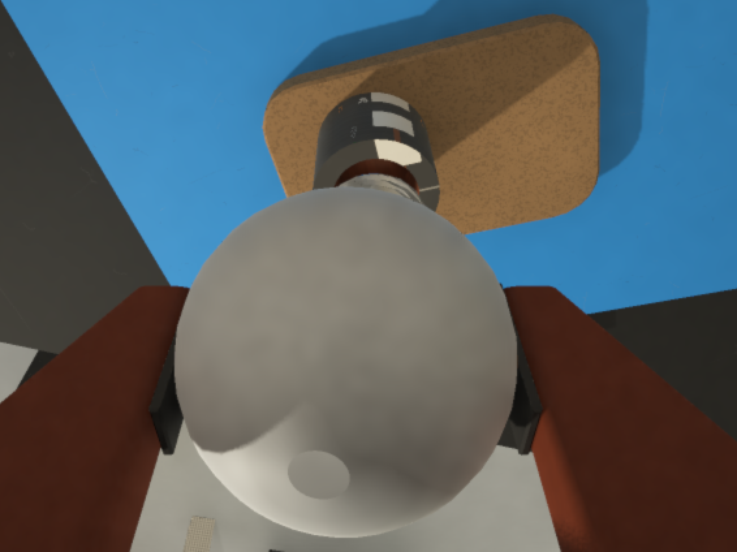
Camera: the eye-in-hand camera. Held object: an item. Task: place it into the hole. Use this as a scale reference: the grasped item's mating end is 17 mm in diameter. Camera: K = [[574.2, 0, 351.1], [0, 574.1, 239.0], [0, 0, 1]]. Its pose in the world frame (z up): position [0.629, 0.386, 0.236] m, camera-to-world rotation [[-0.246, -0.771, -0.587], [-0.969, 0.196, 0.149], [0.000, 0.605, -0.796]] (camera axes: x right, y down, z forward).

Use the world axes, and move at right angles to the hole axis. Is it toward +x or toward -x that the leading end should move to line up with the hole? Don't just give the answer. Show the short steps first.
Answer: Move to the right ≈ 0.4 mm, along [-0.17, -0.99, 0.00]
Move further from the camera ≈ 13.1 mm, along [-0.99, 0.17, 0.00]
x: 0.4 × -0.17 + 13.1 × -0.99 = -13.0 mm
Final answer: -x
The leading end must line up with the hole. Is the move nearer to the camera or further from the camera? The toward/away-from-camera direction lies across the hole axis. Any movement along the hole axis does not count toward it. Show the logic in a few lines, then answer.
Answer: Leading end at (375, 222), hole at (376, 196)
Gap along the axis ≈ 27.5 mm
Pushed straight in, it lands at (370, 141)
Its miss has a component of 55.5 px nearer to the camera
Scale that way ≈ 4.24 px/mm
Offset = 55.5 / 4.24 = 13.1 mm
Final answer: Further
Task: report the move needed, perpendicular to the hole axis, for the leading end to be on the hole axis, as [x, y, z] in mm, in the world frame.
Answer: [-12.9, 1.9, 0.0]
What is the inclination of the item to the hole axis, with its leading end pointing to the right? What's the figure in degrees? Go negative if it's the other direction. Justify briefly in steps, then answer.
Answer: Leading end at (375, 222)
50 mm back along its center line: (325, 442)
If it were straight, that would be at (393, 544)
The difference has a component of 57.5 px to the left
At about 11.75 px/mm, that's 57.5 / 11.75 = 4.9 mm
Its tail end leans asin(4.9 / 50) = 6° that way, so its leading end points to the right
Final answer: 6
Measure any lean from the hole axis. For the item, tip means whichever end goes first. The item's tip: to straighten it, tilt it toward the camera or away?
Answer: Toward, by 15°.
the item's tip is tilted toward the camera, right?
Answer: no
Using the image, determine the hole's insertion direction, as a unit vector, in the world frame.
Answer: [0.00, 0.00, -1.00]
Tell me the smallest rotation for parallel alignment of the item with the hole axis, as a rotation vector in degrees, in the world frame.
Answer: [3, -16, 0]
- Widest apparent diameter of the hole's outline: 87 px
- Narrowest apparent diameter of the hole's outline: 72 px
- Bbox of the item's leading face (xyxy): [328, 175, 423, 265]
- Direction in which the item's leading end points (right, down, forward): [0.12, -0.38, 0.92]
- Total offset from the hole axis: 13.1 mm
